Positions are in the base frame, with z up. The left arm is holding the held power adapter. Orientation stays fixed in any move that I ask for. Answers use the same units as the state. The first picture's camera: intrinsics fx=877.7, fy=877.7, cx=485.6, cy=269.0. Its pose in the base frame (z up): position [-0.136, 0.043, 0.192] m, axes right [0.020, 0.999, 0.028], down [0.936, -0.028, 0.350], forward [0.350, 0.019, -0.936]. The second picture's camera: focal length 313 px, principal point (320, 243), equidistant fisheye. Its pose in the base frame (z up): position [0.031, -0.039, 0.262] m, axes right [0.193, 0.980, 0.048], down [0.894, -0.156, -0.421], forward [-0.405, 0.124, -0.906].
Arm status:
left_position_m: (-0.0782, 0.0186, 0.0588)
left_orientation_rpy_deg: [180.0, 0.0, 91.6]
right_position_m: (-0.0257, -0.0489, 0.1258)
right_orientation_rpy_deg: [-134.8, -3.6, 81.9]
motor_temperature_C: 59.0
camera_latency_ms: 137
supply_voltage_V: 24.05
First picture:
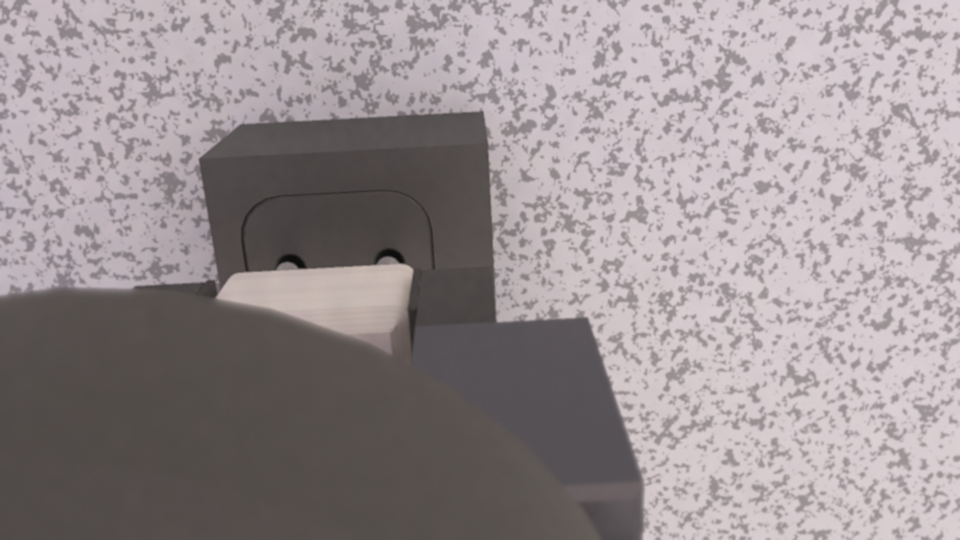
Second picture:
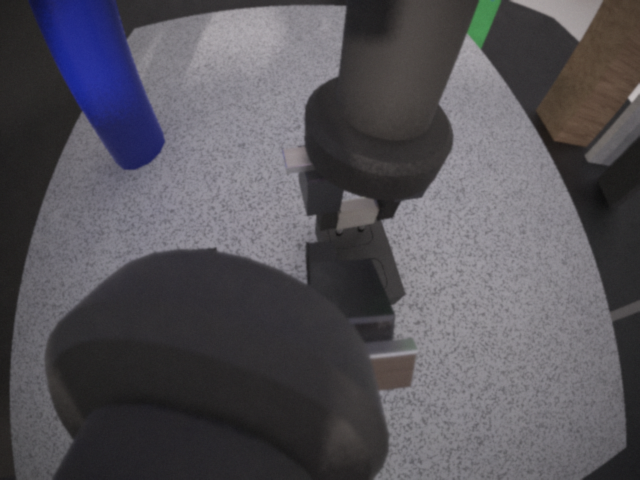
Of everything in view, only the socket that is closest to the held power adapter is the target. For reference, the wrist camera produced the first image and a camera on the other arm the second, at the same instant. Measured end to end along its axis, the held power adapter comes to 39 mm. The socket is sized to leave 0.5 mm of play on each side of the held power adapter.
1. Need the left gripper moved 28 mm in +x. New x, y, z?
(-0.0502, 0.0186, 0.0588)
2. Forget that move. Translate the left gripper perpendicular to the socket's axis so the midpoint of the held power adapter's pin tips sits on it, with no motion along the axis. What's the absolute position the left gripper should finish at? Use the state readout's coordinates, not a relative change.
(-0.0780, 0.0186, 0.0588)
